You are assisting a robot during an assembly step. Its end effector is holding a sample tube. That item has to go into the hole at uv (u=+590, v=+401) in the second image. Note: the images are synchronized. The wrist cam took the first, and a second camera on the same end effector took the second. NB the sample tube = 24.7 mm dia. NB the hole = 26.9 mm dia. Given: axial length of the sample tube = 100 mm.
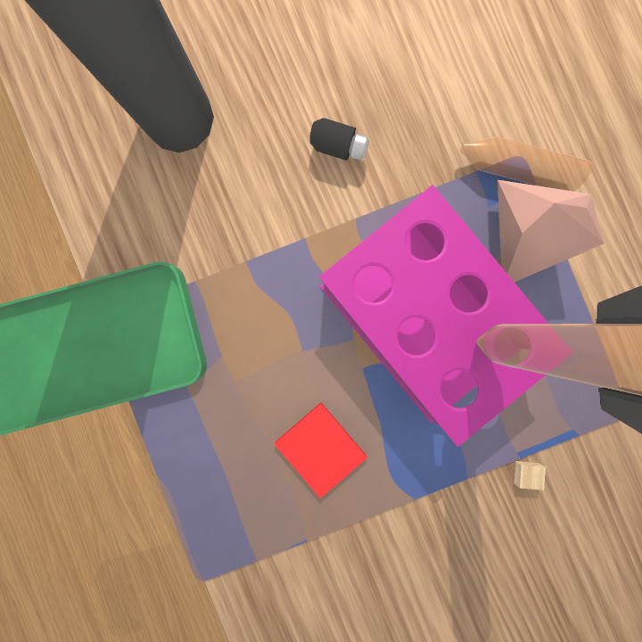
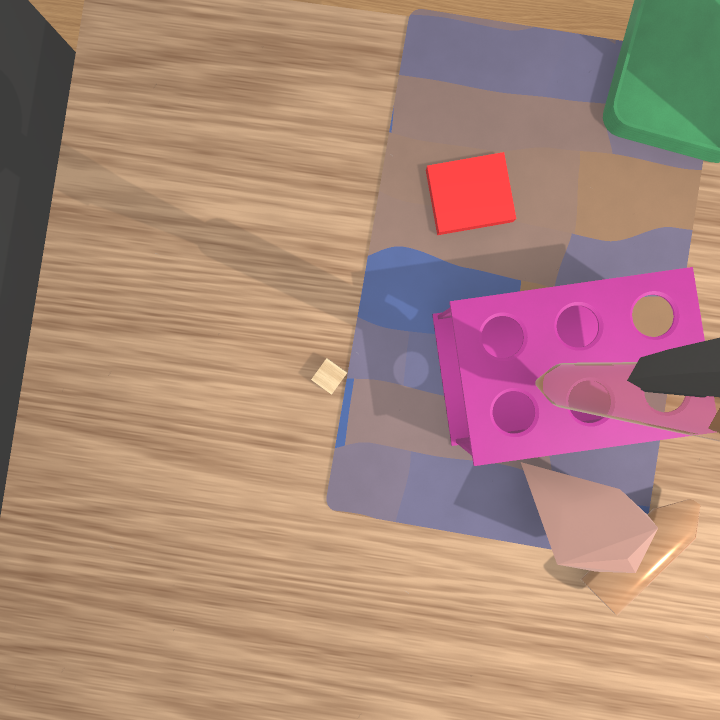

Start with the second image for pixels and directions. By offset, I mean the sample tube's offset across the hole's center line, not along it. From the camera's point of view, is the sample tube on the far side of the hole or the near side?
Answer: The near side
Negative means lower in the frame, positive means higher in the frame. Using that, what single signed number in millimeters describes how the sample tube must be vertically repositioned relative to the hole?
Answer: -7.4 mm
